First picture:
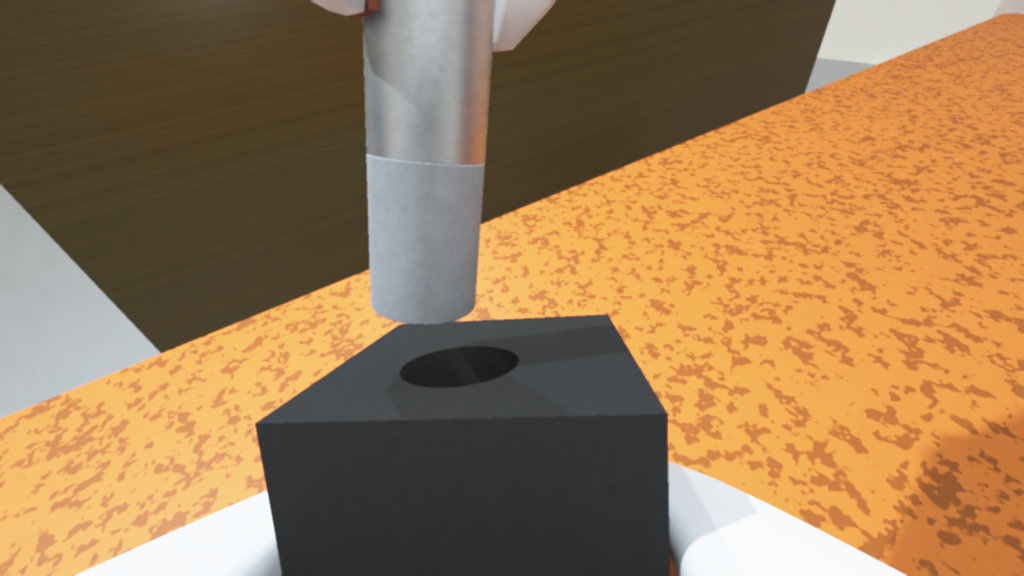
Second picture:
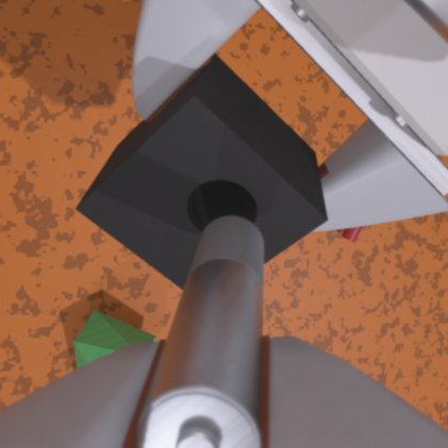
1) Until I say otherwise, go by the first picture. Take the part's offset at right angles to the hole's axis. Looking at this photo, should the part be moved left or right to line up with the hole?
It should be moved right.

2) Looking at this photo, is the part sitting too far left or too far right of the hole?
It's sitting too far left.

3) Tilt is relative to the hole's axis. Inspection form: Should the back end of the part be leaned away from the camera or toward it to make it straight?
The back end should be leaned 13° away from the camera.

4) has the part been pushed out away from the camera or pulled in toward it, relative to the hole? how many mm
pushed out away from the camera, 1.1 mm

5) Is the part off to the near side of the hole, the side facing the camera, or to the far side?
far

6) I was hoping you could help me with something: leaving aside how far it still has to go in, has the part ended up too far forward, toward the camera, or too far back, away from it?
back

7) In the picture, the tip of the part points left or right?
left
